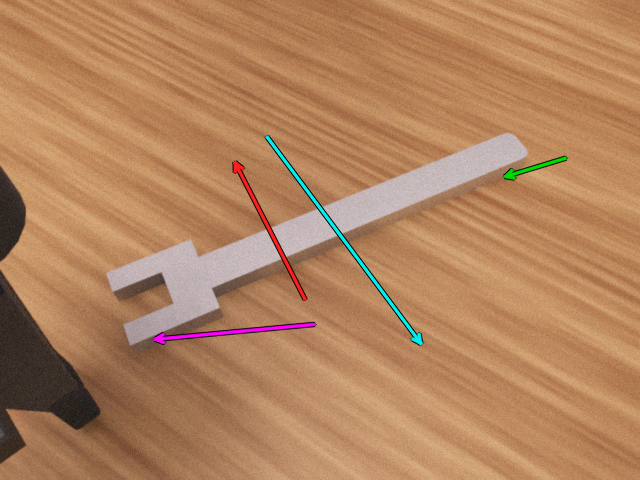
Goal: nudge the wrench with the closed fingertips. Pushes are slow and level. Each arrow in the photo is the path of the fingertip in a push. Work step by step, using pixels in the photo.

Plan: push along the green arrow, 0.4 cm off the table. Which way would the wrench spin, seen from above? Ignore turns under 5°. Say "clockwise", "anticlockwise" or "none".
Center of mass: (315, 232)
Path: (565, 158) to (505, 176)
Looking along the push, its line passes 0.1 cm left of the center of mass.
That leaves almost no lever to turn it.
Answer: none
